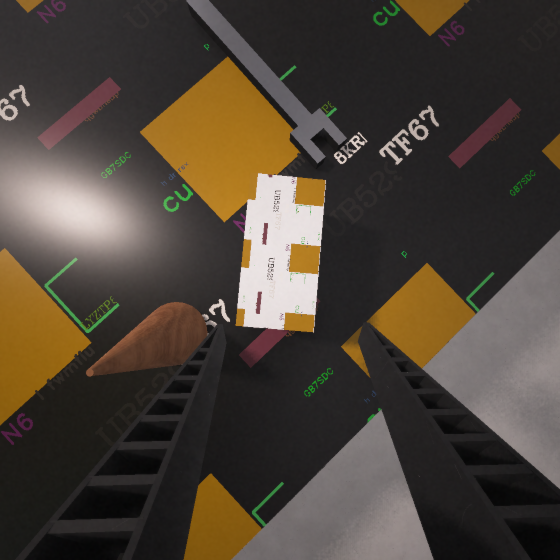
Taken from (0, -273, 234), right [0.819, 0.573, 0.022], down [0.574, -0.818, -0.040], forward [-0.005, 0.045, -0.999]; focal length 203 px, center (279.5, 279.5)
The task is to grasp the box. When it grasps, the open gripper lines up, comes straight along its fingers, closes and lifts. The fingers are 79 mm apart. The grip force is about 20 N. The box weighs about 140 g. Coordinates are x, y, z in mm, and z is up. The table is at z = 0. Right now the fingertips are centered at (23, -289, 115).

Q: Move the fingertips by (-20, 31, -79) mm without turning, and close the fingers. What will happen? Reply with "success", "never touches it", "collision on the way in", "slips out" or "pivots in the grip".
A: collision on the way in
